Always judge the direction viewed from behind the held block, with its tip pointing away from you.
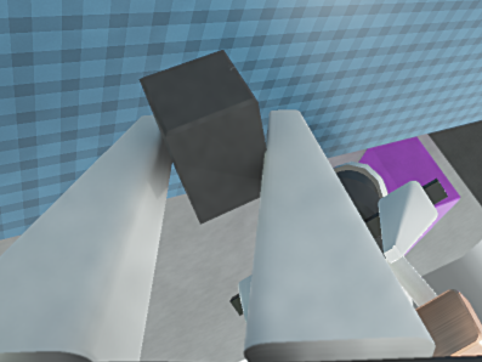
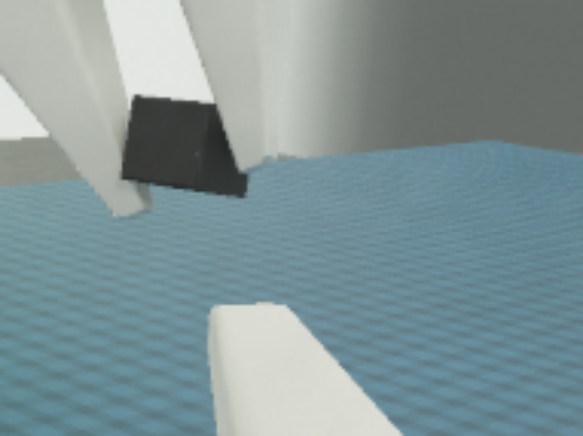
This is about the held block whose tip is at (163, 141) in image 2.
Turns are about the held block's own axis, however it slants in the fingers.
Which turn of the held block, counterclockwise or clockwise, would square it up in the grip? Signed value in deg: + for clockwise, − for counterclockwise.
+28

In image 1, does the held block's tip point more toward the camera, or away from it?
away
